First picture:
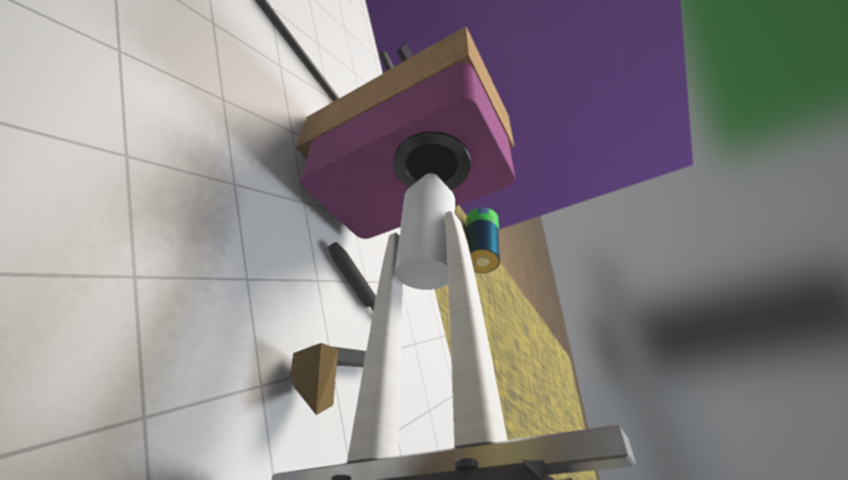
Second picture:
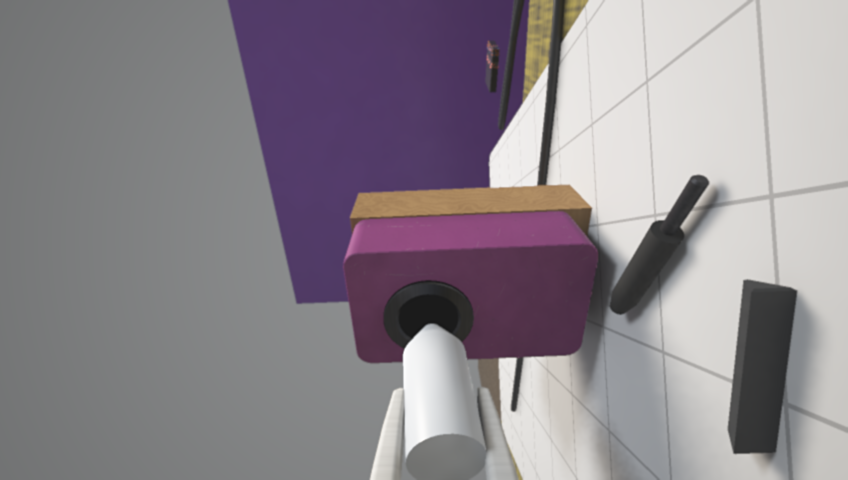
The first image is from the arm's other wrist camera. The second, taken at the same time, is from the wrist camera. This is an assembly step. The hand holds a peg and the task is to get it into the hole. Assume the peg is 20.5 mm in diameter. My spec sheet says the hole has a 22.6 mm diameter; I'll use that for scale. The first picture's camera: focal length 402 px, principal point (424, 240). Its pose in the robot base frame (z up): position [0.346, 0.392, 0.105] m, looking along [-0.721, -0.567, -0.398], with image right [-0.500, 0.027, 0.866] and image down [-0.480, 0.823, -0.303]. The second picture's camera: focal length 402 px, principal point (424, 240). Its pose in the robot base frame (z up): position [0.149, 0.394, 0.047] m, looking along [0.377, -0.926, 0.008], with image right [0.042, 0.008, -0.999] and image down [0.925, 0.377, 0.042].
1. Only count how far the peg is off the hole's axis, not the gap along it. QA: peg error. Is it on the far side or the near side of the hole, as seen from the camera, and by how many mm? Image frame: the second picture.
Near side, 0.9 mm
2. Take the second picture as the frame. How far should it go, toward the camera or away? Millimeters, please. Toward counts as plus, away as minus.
-0.9 mm
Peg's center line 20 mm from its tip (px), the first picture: (428, 214)
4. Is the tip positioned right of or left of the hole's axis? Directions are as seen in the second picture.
Right
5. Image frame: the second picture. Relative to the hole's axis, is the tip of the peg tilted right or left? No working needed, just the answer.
Left
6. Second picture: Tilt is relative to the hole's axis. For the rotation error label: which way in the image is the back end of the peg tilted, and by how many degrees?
Right, 3°
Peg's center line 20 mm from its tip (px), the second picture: (436, 373)
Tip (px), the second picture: (431, 331)
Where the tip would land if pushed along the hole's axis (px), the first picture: (431, 168)
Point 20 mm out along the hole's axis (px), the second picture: (429, 360)
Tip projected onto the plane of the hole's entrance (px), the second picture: (431, 318)
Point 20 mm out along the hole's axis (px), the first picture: (431, 198)
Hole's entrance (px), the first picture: (432, 166)
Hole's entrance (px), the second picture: (428, 320)
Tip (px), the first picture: (430, 179)
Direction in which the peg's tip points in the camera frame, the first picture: [0.06, -0.79, 0.62]
